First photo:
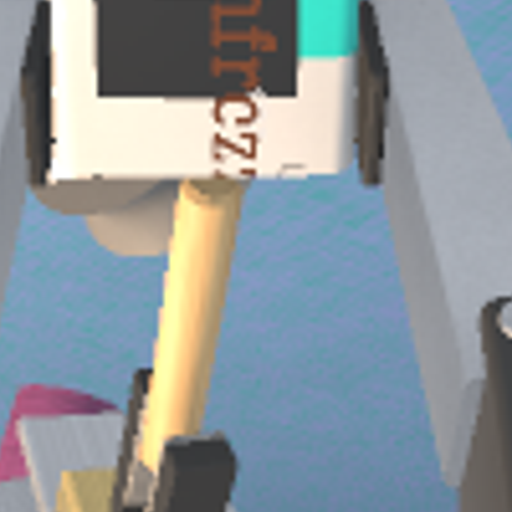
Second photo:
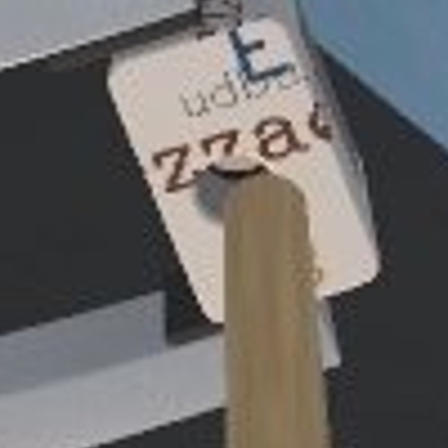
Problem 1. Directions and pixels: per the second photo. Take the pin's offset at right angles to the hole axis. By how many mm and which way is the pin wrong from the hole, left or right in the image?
2.9 mm right
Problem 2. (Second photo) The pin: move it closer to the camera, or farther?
Farther
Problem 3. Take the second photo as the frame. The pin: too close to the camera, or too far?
Too close
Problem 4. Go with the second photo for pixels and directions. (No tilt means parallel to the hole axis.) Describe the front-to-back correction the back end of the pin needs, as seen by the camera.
Leaning toward the camera
